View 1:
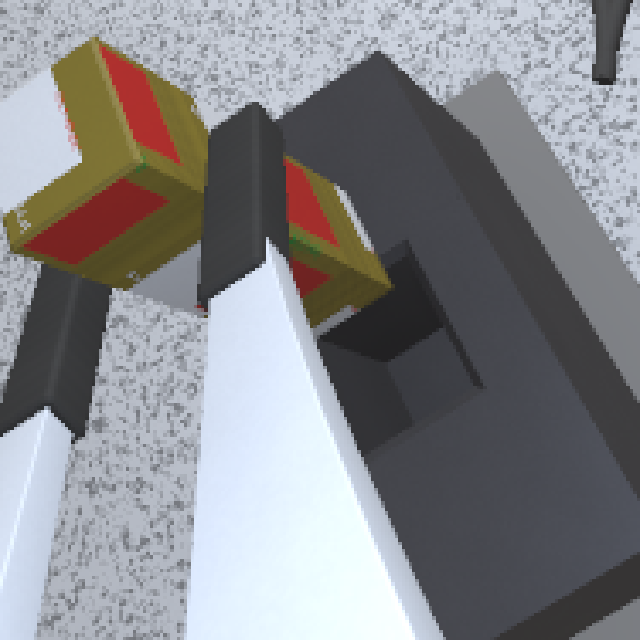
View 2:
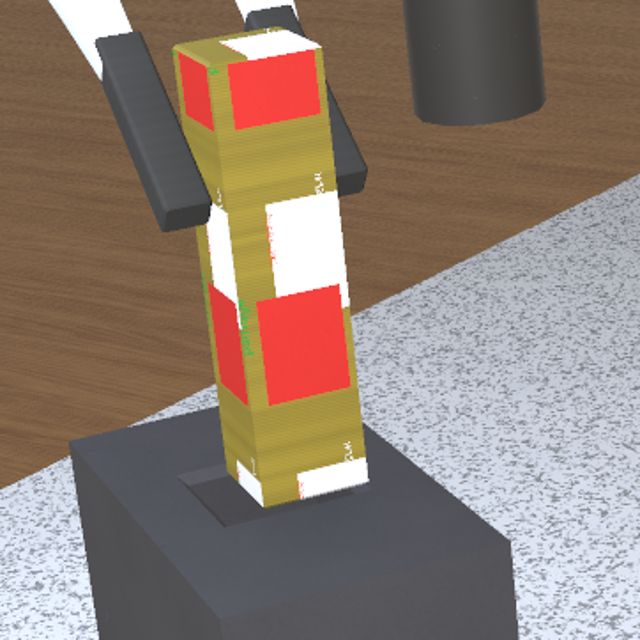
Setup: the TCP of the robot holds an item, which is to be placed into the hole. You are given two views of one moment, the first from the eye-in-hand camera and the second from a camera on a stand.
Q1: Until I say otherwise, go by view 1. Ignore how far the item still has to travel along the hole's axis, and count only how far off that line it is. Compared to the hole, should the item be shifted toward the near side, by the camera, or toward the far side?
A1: Toward the near side, 12.8 mm.
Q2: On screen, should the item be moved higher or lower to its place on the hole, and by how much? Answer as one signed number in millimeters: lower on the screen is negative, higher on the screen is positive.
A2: -10.5 mm
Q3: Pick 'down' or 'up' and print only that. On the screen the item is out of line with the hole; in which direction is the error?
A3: up
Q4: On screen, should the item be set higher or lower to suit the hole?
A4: lower
